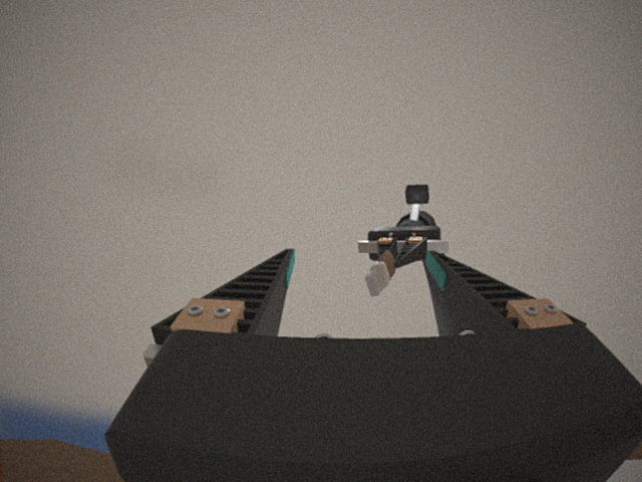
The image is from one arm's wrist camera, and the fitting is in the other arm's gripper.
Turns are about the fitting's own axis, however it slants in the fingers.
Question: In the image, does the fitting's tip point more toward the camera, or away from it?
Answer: Toward
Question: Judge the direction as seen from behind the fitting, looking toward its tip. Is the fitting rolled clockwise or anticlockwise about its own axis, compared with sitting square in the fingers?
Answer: Clockwise
